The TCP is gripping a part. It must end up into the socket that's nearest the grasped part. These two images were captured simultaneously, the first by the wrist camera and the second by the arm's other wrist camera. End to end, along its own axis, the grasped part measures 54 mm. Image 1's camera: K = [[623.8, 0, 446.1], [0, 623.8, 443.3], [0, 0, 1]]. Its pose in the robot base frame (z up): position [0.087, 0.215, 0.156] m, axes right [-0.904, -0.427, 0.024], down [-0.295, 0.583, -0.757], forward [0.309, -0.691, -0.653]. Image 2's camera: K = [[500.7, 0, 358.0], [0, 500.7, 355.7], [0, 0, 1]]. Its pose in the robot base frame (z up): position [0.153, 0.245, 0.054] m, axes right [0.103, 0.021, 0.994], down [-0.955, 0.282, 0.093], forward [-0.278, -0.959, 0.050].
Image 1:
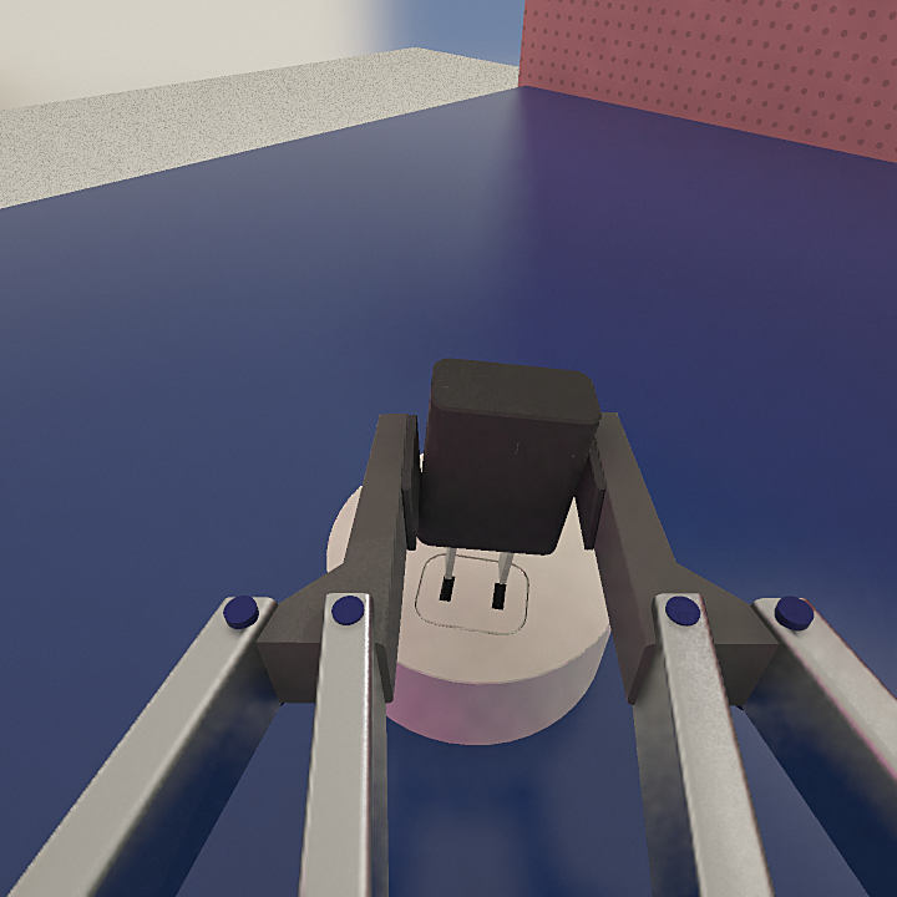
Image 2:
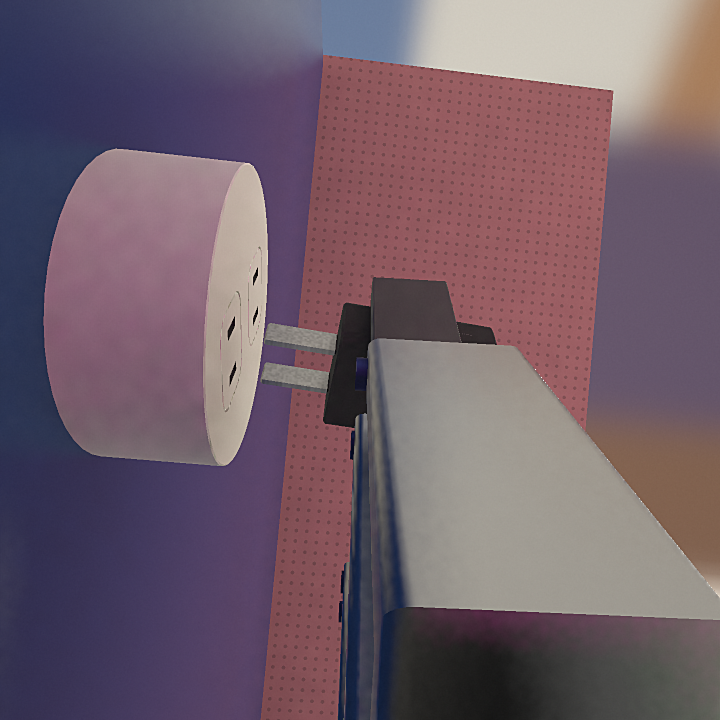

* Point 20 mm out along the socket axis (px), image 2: (315, 359)
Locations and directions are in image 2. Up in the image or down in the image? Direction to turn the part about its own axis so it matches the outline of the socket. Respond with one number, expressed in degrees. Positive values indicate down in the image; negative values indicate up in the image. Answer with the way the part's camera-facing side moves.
-9
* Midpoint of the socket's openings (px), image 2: (232, 351)
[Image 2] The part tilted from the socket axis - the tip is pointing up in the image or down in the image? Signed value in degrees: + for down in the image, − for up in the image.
-4
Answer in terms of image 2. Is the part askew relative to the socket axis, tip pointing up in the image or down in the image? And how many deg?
Up, 4°
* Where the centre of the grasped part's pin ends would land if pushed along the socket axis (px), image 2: (232, 350)
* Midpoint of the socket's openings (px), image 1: (473, 592)
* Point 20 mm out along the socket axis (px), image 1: (477, 537)
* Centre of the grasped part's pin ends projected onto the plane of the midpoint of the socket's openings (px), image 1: (473, 590)
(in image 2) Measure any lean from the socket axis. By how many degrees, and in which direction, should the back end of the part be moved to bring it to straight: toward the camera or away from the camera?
3°, toward the camera
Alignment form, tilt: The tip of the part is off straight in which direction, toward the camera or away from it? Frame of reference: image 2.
The tip is off straight by 3° toward the camera.
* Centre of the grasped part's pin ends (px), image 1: (475, 571)
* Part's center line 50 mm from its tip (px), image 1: (512, 403)
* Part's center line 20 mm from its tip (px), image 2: (345, 366)
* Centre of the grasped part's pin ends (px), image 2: (264, 353)
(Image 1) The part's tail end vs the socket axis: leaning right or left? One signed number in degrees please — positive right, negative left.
5
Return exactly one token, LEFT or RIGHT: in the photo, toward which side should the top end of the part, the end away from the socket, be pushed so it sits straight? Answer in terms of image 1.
LEFT
